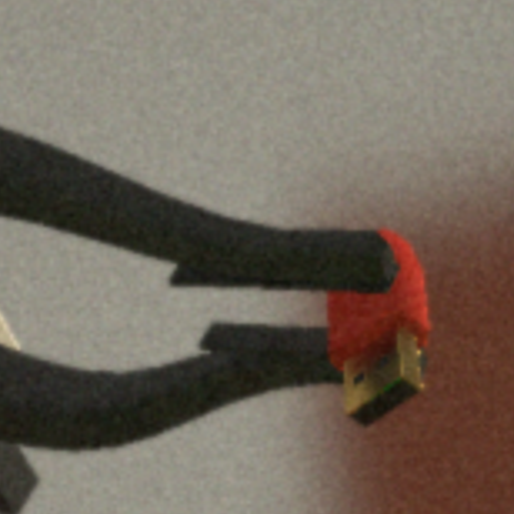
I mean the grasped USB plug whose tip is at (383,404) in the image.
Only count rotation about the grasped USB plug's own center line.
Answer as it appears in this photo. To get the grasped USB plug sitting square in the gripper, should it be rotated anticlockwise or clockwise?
clockwise
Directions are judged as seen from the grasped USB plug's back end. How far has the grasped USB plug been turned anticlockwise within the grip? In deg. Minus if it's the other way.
-29
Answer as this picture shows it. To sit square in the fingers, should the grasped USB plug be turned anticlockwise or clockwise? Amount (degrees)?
29° clockwise
